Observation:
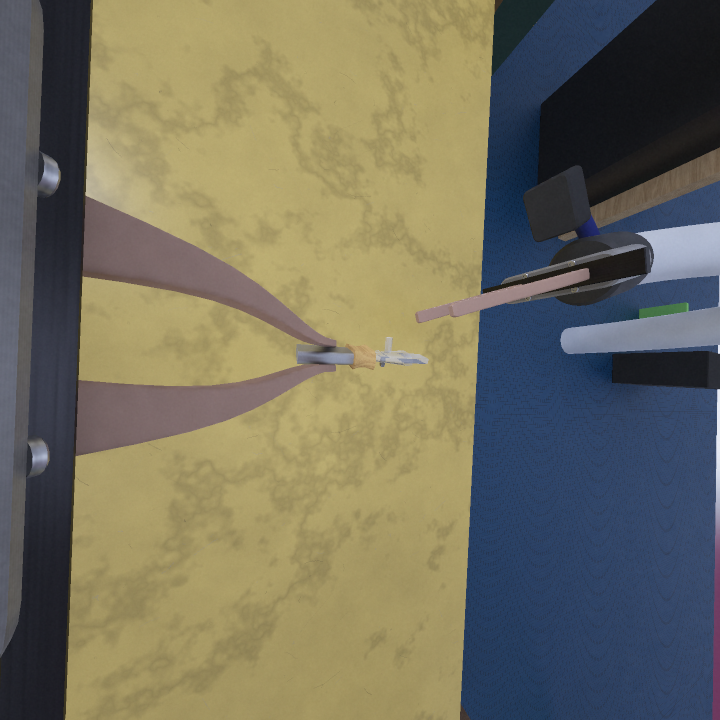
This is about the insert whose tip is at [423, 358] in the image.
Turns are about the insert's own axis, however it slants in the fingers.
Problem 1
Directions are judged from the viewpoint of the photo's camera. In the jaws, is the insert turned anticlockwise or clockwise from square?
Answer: clockwise
